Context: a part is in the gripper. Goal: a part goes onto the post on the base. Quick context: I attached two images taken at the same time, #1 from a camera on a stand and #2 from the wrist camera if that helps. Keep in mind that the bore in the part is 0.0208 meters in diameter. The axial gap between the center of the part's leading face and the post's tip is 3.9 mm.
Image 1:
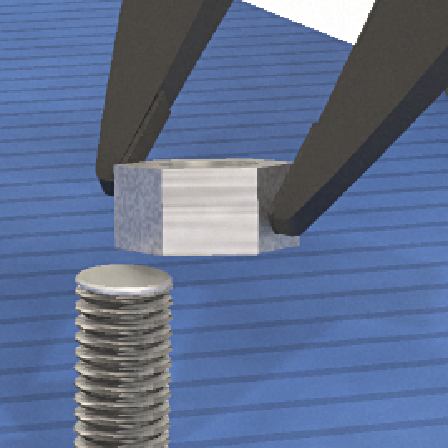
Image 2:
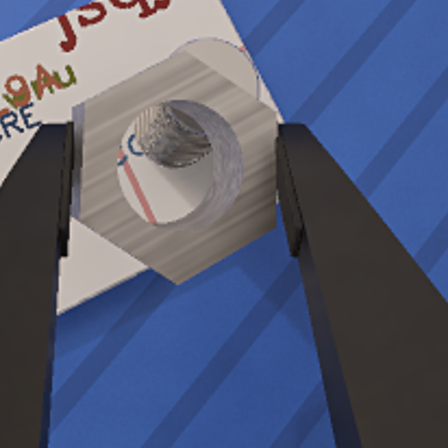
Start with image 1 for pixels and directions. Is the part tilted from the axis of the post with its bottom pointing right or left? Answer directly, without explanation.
right

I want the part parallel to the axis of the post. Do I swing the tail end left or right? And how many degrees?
right, 2°

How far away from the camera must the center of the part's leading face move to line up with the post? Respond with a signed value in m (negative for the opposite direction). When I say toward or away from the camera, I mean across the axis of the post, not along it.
-0.0087

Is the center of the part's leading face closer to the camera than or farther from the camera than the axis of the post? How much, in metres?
farther, 0.0087 m

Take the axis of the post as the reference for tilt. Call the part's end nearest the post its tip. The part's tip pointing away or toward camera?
toward

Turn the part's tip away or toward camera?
away
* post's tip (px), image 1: (123, 276)
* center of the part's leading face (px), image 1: (207, 247)
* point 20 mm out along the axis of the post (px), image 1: (125, 178)
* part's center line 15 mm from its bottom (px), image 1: (206, 173)
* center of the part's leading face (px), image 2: (158, 163)
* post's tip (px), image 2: (211, 85)
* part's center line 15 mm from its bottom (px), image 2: (178, 164)
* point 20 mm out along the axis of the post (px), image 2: (232, 61)
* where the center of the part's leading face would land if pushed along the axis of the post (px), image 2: (155, 166)
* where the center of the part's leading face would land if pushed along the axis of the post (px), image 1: (206, 266)

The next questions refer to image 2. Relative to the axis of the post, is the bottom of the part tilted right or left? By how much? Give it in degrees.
left, 6°
